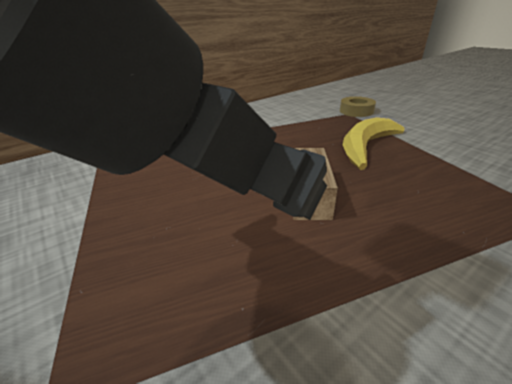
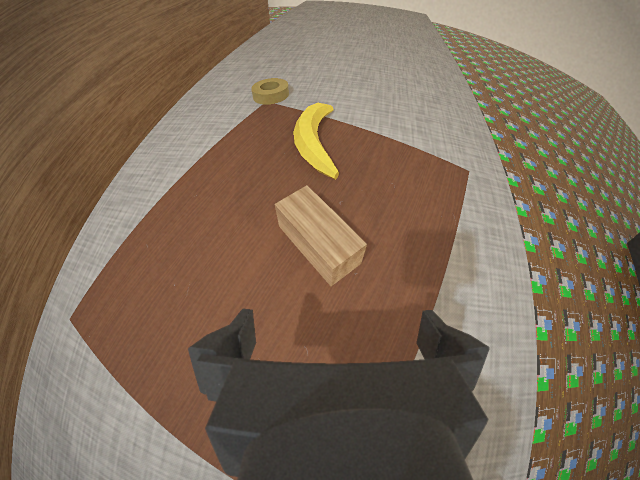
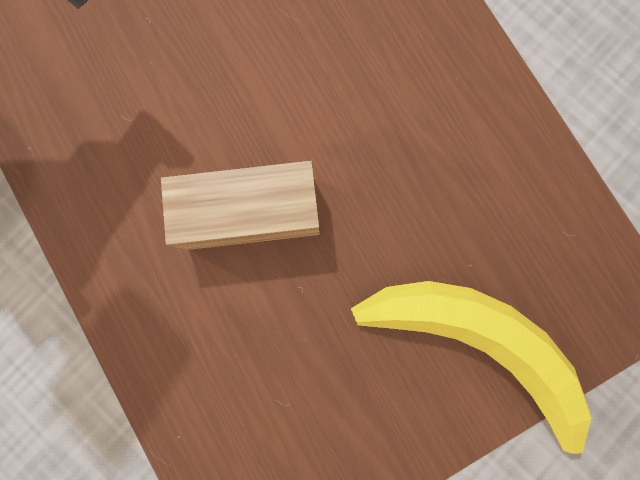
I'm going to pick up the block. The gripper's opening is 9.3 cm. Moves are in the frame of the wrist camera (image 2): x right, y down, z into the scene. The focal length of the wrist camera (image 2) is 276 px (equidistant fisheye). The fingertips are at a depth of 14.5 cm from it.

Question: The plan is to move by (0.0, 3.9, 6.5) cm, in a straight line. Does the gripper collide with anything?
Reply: Yes.

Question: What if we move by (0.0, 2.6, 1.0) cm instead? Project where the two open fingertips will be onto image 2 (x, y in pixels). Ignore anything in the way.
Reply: (260, 361) and (410, 361)

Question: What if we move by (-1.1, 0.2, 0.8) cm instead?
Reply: (240, 324) and (397, 327)
